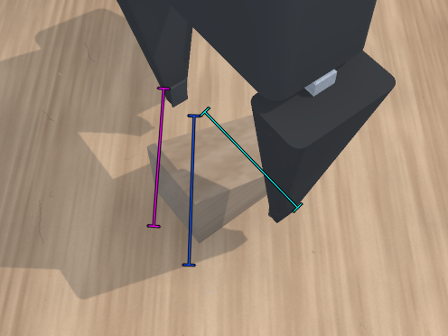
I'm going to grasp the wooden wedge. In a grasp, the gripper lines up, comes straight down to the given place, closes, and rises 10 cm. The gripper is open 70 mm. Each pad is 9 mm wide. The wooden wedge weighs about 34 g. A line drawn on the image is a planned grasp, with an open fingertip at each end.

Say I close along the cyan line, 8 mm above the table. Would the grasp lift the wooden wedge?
Yes.
